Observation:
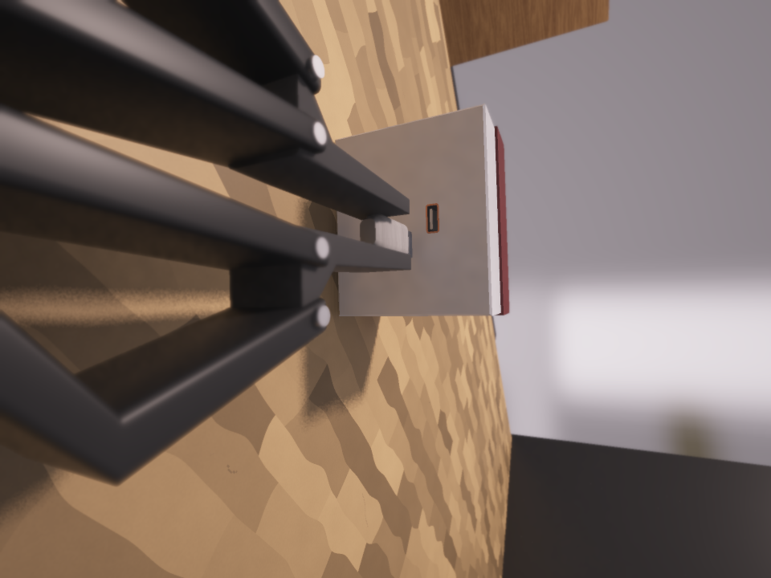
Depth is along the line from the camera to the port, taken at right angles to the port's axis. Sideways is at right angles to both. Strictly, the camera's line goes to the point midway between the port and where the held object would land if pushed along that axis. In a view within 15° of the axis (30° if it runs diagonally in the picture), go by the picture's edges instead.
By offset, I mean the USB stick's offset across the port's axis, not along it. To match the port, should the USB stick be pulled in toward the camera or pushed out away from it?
Pulled in
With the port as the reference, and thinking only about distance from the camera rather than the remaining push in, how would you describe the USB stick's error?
Further from the camera than the target
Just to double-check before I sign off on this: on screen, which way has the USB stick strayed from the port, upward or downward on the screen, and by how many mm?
Downward, 16 mm
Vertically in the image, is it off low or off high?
Low
